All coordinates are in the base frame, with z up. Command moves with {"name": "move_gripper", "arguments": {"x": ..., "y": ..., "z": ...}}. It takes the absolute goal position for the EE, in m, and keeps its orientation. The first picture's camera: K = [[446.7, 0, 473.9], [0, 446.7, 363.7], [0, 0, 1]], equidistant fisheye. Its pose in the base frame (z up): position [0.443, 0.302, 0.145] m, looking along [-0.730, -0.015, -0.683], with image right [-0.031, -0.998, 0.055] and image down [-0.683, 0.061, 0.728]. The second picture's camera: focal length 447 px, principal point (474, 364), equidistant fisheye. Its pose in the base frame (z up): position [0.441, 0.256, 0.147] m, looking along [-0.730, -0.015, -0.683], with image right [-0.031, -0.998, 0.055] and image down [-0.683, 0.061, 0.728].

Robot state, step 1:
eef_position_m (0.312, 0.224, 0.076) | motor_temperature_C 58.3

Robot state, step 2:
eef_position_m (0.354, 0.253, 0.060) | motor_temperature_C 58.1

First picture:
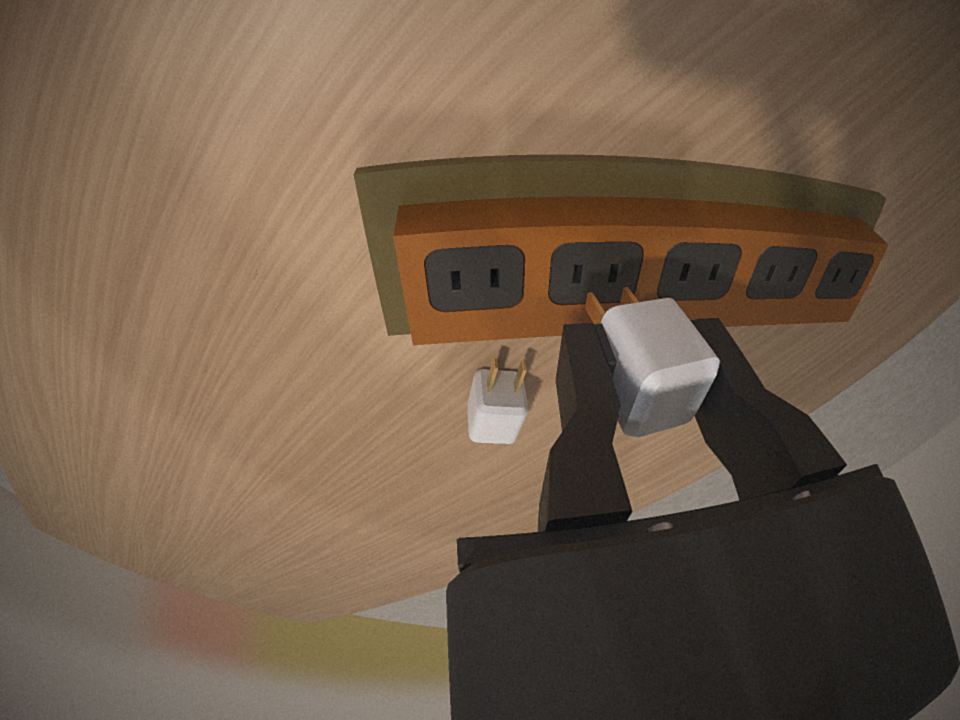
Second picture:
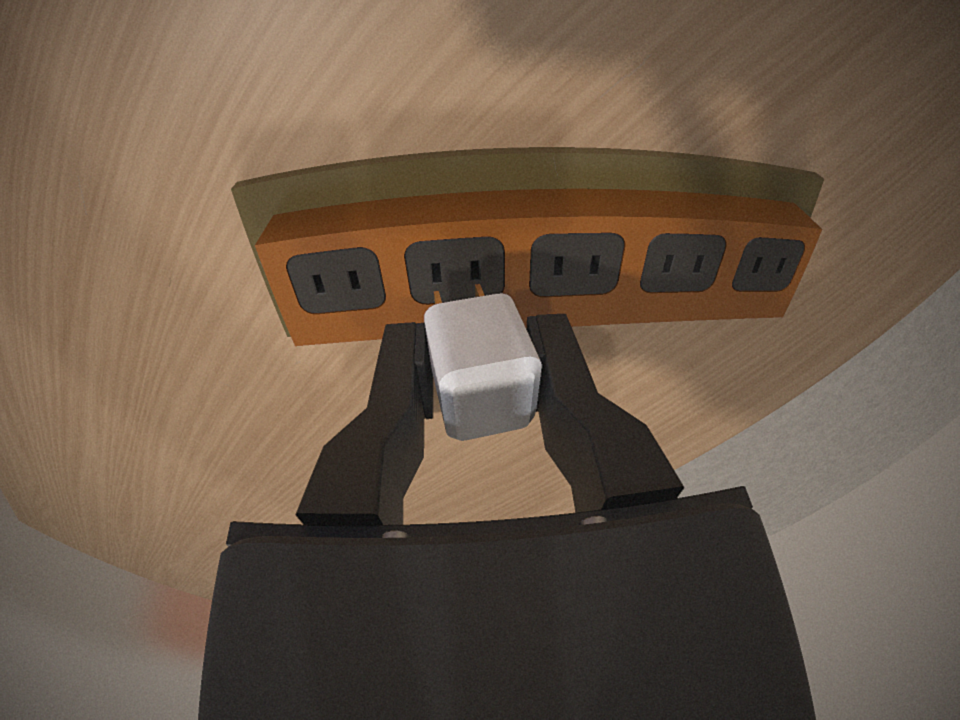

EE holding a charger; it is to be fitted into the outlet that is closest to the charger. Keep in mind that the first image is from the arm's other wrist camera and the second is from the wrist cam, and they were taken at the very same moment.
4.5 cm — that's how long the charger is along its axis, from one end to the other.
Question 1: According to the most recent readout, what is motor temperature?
58.1 C
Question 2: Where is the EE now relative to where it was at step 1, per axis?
(0.042, 0.029, -0.016)
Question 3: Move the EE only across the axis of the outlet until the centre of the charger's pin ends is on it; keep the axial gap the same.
{"name": "move_gripper", "arguments": {"x": 0.354, "y": 0.253, "z": 0.060}}
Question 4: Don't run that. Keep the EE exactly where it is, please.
{"name": "move_gripper", "arguments": {"x": 0.354, "y": 0.253, "z": 0.060}}
